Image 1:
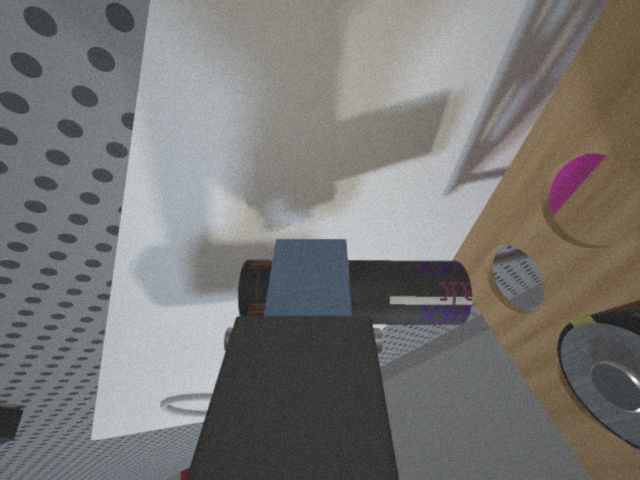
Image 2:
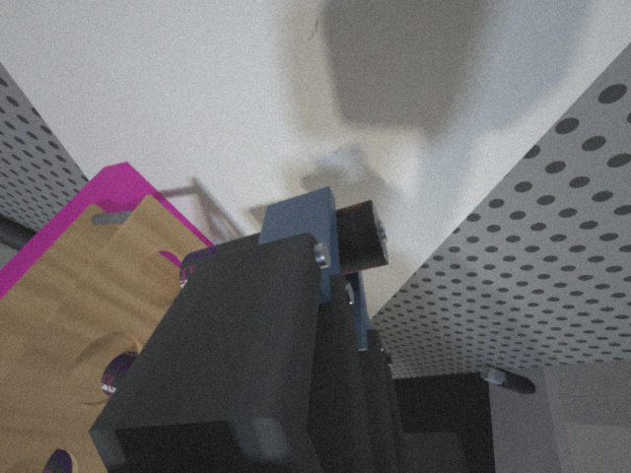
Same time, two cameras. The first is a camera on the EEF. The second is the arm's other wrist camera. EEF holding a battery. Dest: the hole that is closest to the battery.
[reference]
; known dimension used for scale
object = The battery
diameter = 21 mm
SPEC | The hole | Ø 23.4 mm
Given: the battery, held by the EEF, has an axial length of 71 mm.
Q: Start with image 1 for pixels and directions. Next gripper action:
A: Tilt the battery's tail end 14.1° toward the bottom of the picture and 6.6° toward the viewer, pivoting on its tip. Then guide it straight in.
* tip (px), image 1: (457, 292)
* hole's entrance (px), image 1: (511, 278)
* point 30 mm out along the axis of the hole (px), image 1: (432, 299)
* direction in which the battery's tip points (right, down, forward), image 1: [1.00, 0.00, -0.01]
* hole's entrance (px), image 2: (165, 278)
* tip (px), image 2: (199, 278)
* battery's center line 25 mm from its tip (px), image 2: (256, 263)
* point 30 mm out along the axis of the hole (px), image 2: (218, 281)
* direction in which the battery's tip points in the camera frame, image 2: [-0.92, 0.25, 0.29]
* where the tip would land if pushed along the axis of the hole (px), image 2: (164, 276)
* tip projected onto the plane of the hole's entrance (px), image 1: (509, 278)
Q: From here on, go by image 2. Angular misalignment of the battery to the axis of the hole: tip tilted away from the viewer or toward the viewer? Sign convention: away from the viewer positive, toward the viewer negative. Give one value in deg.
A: -6.9
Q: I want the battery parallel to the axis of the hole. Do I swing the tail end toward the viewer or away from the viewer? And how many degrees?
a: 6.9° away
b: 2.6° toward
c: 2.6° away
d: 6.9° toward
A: d
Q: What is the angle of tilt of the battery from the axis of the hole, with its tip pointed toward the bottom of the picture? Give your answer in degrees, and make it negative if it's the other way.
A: 14.0
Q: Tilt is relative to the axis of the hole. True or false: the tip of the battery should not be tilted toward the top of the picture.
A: False
